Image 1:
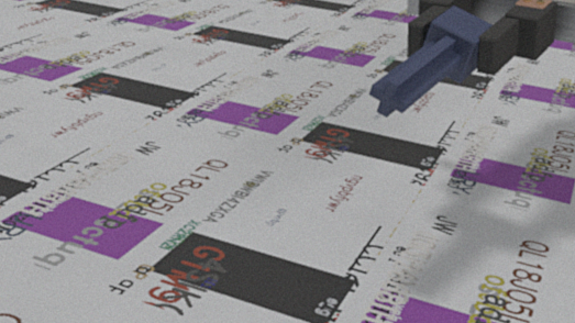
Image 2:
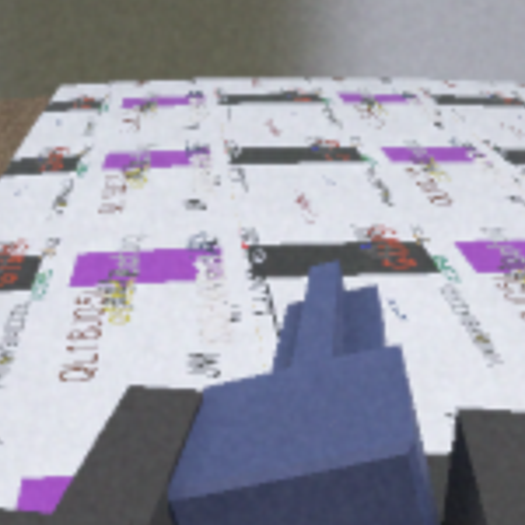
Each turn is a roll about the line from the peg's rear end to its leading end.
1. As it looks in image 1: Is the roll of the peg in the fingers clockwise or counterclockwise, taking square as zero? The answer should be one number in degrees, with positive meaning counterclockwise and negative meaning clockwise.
-17
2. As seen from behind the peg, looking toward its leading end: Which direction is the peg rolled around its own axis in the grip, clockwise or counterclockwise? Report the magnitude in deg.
17 degrees counterclockwise
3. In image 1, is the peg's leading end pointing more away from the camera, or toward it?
toward
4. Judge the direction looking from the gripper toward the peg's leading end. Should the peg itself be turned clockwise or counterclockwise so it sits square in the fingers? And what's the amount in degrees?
17 degrees clockwise
